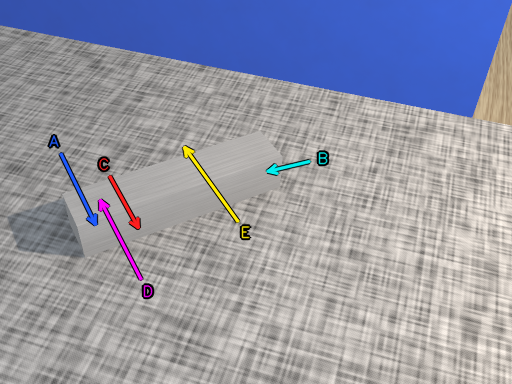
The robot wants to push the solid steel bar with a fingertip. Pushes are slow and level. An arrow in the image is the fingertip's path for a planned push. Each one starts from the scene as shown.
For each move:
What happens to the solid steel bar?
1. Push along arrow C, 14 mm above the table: It slides, and turns counterclockwise by about 30° (seen from above).
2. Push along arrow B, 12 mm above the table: It slides along with almost no turn.
